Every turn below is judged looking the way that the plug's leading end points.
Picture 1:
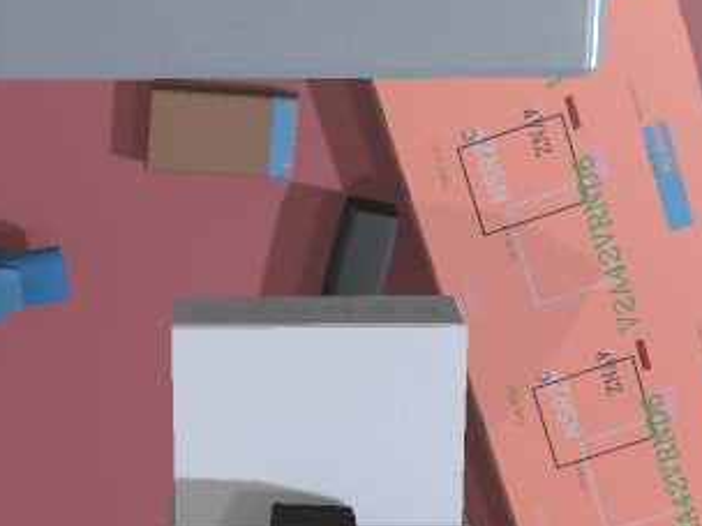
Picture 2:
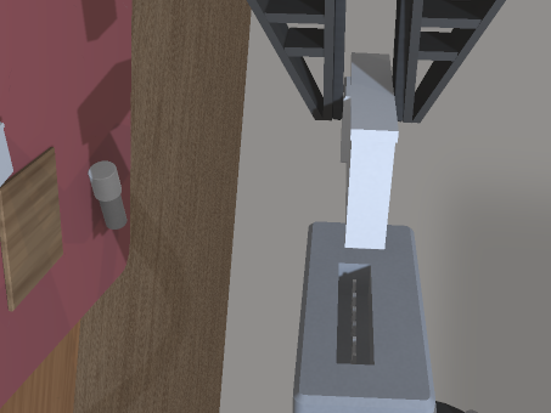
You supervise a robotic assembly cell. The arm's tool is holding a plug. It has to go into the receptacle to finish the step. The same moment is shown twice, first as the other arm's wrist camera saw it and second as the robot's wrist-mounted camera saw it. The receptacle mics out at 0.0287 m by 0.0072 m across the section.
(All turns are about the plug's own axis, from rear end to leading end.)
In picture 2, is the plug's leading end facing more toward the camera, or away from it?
away
